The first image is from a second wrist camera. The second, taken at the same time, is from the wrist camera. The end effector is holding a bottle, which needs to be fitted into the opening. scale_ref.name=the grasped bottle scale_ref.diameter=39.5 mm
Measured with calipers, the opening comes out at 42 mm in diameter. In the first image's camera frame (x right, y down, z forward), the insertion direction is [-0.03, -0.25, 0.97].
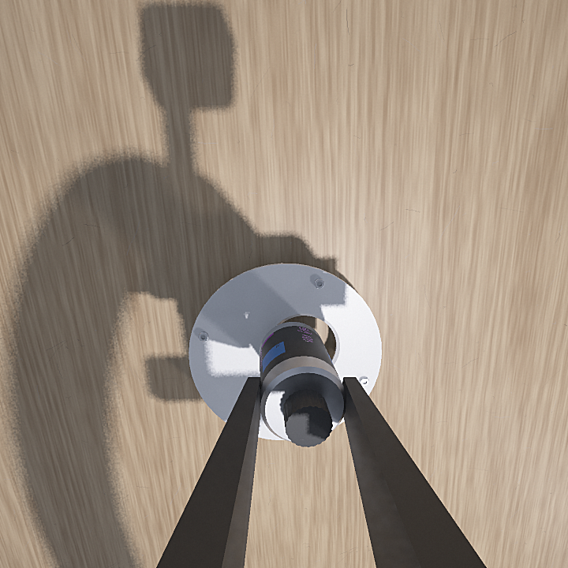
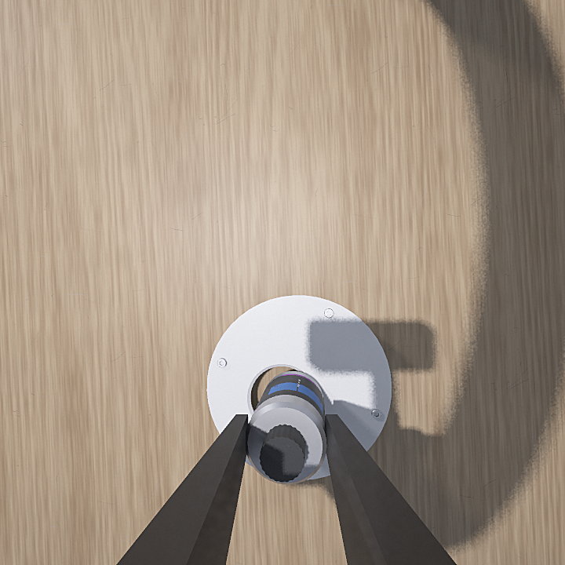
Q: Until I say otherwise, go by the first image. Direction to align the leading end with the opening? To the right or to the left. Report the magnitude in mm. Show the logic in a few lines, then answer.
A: Leading end at (291, 350), opening at (303, 348)
Gap along the axis ≈ 3.1 mm
Pushed straight in, it lands at (291, 348)
Its miss has a component of 12.3 px to the left
Scale that way ≈ 1.59 px/mm
Offset = 12.3 / 1.59 = 7.7 mm
=> right, 7.7 mm
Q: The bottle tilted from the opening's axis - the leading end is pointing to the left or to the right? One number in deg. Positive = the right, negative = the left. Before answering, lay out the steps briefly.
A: Leading end at (291, 350)
50 mm back along its center line: (302, 399)
If it were straight, that would be at (295, 398)
The difference has a component of 7.0 px to the right
At about 2.14 px/mm, that's 7.0 / 2.14 = 3.3 mm
Its rear end leans asin(3.3 / 50) = 4° that way, so its leading end points to the left
=> -4
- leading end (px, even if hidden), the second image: (293, 400)
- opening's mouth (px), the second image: (281, 398)
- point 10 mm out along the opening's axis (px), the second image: (281, 404)
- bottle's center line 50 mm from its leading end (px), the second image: (286, 437)
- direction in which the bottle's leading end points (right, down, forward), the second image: [0.09, 0.01, 1.00]
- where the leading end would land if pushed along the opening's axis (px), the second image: (293, 398)
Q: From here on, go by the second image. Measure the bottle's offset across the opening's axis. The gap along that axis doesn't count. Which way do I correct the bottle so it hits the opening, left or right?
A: left
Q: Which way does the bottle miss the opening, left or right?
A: right
